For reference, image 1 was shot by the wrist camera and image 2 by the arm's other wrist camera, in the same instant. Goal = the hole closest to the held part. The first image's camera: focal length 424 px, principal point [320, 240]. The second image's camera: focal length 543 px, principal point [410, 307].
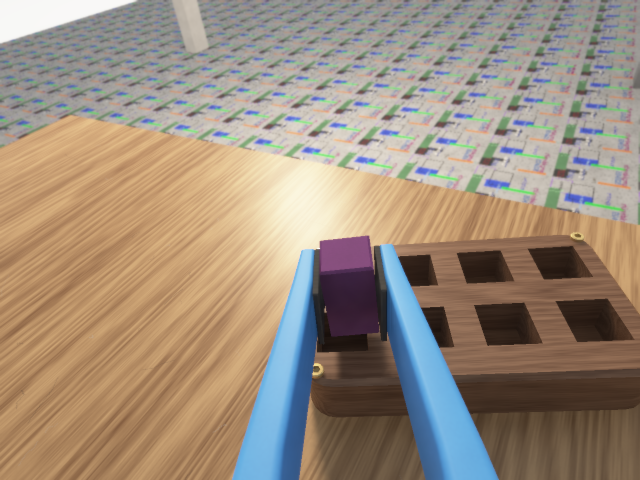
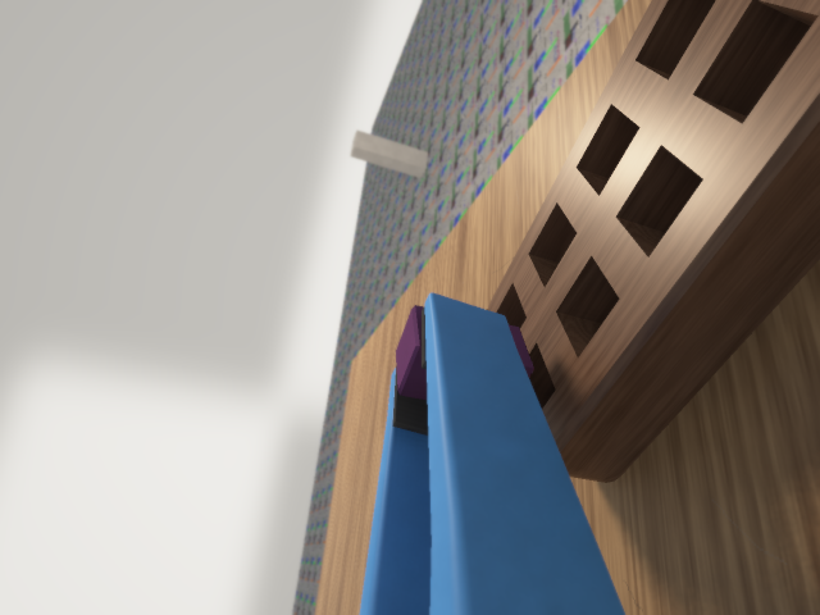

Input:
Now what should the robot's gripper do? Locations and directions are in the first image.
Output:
Tilt the held part's rear end 2 degrees right, pivoting on its tip. Move the held part 5.4 mm left. Then guide it straight in.
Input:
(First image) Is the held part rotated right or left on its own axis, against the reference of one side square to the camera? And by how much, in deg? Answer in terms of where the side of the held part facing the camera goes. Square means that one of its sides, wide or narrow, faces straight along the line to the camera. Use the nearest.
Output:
left, 3 degrees
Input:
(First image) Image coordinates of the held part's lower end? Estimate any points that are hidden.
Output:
[354, 317]
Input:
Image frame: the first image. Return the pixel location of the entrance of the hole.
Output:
[342, 330]
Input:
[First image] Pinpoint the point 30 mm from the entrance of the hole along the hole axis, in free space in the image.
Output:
[336, 280]
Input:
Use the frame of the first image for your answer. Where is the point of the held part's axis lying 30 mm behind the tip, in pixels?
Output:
[346, 263]
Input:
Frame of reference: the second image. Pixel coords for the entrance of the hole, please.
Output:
[529, 388]
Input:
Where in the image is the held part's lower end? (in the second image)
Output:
[516, 370]
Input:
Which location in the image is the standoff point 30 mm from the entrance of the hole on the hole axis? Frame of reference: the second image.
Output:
[440, 369]
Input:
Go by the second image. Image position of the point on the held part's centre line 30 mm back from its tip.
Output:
[421, 352]
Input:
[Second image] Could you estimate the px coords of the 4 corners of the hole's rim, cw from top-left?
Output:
[536, 342], [555, 390], [522, 436], [508, 387]
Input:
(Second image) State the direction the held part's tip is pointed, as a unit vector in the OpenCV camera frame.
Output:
[0.95, 0.20, 0.22]
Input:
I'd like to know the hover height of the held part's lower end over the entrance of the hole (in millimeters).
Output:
7.4 mm
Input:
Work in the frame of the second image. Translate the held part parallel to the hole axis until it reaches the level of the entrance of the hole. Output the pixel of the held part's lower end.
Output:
[537, 375]
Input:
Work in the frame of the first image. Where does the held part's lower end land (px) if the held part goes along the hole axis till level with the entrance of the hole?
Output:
[355, 329]
